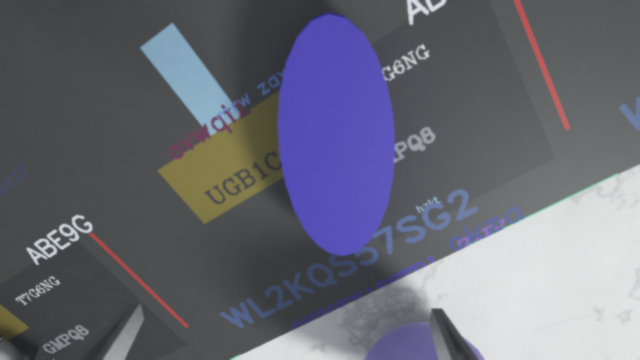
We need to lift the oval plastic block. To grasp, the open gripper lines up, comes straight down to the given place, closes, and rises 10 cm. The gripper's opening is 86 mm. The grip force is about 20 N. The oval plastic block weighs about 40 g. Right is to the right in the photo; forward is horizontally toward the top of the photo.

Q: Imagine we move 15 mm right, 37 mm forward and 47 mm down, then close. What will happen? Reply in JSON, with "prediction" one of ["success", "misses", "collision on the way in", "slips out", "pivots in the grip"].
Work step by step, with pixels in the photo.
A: Open fingertips: (215, 142) and (451, 145)
Their height above the table: 16 mm
Way in: clear.
Between the pads: nothing. They close 2 mm short of it.
Answer: {"prediction": "misses"}

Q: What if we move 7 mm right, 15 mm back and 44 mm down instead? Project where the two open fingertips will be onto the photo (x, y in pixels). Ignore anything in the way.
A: (208, 261) and (417, 264)

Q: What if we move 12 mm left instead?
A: (103, 311) and (391, 315)

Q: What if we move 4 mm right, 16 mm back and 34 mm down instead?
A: (195, 279) and (415, 282)

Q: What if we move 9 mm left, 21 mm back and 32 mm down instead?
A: (163, 293) and (381, 297)

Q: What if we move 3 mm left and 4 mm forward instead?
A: (128, 301) and (419, 306)
